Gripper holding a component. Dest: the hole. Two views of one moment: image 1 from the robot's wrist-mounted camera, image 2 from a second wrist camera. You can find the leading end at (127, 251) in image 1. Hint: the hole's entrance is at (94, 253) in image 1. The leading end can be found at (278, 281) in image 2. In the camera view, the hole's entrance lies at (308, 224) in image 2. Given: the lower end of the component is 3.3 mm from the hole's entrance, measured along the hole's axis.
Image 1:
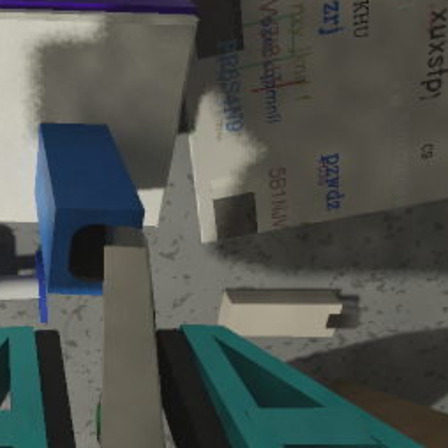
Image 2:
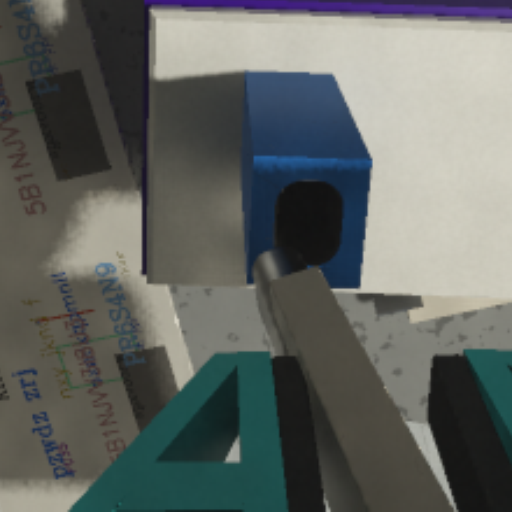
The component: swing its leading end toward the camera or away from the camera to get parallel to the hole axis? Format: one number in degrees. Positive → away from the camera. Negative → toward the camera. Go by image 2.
3

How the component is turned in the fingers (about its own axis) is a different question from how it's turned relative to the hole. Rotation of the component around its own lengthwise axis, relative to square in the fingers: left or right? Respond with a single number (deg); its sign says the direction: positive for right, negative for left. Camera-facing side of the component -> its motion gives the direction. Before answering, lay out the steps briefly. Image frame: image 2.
Across its leading end, its midline runs from (254, 289) to (303, 273)
Square in the fingers, that would run from (253, 286) to (303, 276)
So it's rolled about 7° left
So: -7

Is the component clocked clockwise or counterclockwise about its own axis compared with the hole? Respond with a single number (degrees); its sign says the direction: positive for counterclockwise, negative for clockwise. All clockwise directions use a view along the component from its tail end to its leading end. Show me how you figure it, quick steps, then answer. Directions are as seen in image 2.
Across its leading end, its midline runs from (254, 289) to (303, 273)
Matched to the hole, that would run from (253, 284) to (303, 277)
So it's rolled about 11° counterclockwise
So: 11

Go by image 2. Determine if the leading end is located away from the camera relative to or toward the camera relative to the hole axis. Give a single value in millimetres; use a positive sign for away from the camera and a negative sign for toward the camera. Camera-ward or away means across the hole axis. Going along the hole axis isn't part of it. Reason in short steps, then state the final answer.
Image 2: leading end at (278, 281), hole at (308, 224)
Image 1: leading end at (127, 251), hole at (94, 253)
Let g be the gap along the axis, d the offset away from image 2's camera, and s the offset to the right in image 2
s ≈ -3.6 mm
In image 2 it looks 4.3 mm out along the axis: 0.6 g + 0.8 d + 0.04 s = 4.3
In image 1 it looks 0.5 mm out along the axis: 0.72 g - 0.69 d - 0.07 s = 0.5
Solving: g = 3.3 mm, d = 3.1 mm
So: 3.1

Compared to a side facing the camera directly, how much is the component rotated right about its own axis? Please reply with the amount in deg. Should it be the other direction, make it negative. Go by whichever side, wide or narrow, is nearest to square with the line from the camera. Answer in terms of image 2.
13
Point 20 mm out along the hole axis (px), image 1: (141, 432)
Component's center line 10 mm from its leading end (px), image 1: (130, 326)
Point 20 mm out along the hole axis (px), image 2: (351, 423)
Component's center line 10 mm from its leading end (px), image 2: (321, 375)
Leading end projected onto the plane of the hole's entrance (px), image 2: (275, 256)
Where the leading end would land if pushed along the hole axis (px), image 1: (120, 231)
